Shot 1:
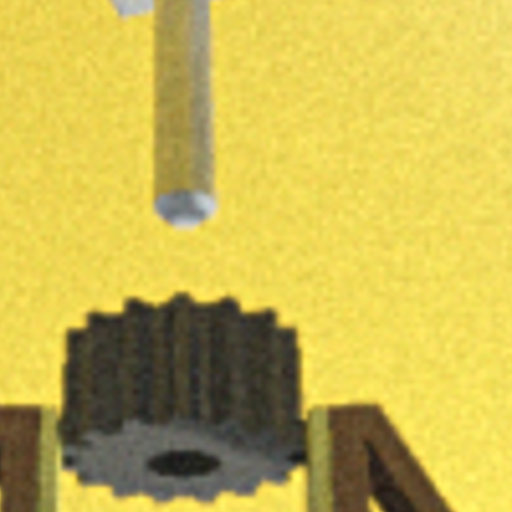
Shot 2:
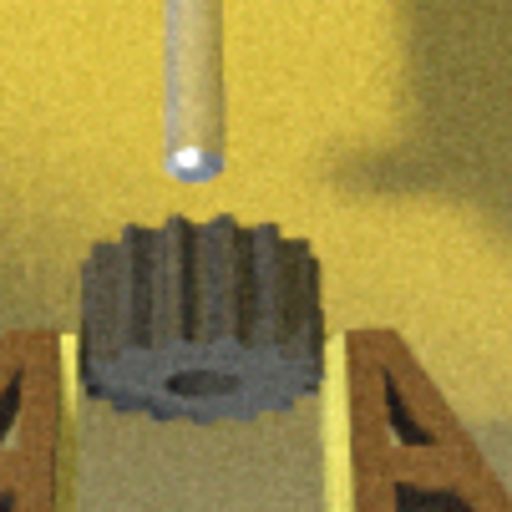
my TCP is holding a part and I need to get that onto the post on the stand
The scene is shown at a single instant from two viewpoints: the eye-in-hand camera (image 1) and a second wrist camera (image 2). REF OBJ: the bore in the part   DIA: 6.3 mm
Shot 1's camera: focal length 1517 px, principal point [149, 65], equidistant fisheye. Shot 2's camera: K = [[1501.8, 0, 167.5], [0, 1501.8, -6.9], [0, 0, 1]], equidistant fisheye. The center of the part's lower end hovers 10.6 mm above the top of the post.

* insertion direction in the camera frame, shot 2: [0.00, -0.82, 0.57]
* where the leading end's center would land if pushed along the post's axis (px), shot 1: [180, 236]
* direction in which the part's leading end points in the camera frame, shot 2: [0.00, -0.81, 0.59]
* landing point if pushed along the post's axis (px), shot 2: [200, 155]
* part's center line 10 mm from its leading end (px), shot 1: [183, 458]
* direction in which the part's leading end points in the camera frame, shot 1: [0.00, -0.81, 0.59]
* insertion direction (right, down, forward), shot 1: [0.00, -0.80, 0.60]
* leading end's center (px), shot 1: [182, 346]
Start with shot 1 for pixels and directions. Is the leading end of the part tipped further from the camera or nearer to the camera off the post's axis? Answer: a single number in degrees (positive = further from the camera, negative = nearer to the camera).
-1.2
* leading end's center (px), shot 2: [201, 267]
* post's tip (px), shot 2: [195, 174]
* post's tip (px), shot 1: [185, 216]
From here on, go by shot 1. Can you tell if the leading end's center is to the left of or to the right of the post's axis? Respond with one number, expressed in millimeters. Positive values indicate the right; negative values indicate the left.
-0.4
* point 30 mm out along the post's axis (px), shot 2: [198, 502]
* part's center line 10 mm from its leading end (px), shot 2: [202, 379]
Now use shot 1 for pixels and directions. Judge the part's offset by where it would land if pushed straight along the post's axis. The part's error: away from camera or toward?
Away from the camera.
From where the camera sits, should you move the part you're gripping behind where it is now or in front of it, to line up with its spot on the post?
In front
